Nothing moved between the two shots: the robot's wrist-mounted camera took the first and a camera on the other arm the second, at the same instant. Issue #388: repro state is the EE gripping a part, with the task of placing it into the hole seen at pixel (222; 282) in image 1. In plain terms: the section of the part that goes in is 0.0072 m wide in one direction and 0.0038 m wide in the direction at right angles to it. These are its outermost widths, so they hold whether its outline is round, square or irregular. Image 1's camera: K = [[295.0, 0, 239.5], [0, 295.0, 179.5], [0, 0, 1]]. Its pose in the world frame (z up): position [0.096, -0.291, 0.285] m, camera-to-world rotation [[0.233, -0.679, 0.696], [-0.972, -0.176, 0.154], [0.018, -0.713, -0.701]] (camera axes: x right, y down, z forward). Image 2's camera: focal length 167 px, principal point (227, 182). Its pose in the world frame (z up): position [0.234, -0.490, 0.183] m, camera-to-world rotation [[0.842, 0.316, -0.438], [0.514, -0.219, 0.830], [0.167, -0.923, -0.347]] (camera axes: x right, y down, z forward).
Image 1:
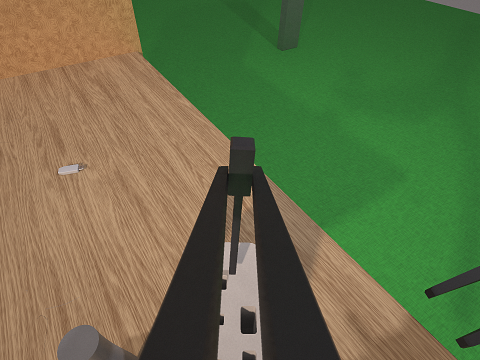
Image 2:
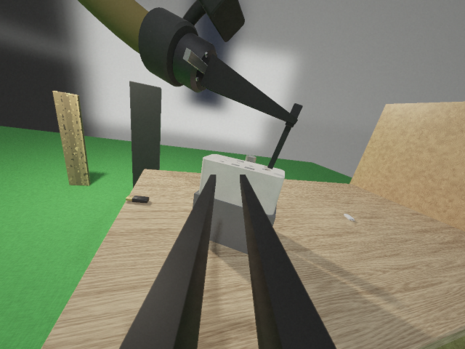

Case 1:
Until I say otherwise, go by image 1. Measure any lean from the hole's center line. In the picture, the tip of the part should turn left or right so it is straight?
right
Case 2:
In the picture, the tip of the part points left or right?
left
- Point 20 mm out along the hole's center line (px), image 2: (269, 155)
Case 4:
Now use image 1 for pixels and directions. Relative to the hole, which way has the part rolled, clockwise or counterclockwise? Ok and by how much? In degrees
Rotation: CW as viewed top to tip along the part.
0.0 degrees
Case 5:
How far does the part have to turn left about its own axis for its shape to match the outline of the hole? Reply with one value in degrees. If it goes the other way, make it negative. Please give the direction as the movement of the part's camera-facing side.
0.0
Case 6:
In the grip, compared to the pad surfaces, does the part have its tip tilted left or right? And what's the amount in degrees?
3.8 degrees left
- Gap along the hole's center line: 4.7 mm
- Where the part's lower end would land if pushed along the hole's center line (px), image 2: (268, 171)
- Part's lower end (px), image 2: (269, 168)
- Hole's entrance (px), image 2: (265, 169)
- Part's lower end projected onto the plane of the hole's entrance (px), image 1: (232, 273)
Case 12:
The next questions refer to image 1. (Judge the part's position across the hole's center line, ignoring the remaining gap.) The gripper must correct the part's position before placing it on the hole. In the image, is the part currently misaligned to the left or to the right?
To the right
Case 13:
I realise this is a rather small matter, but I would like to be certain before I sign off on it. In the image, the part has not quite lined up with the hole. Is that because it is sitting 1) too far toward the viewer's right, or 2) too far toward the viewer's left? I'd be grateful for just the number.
1
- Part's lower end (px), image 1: (232, 269)
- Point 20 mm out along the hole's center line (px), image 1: (221, 264)
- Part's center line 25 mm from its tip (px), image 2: (277, 150)
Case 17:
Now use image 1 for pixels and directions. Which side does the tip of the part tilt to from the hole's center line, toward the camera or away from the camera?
Toward
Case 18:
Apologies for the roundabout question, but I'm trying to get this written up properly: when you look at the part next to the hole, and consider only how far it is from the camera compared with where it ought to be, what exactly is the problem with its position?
It's too far from the camera
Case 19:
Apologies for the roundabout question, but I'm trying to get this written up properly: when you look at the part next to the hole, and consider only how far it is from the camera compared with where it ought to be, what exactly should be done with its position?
Move it closer to the camera
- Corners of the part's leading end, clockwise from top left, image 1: (229, 264), (235, 264), (235, 275), (228, 274)
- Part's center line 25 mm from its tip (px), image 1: (234, 238)
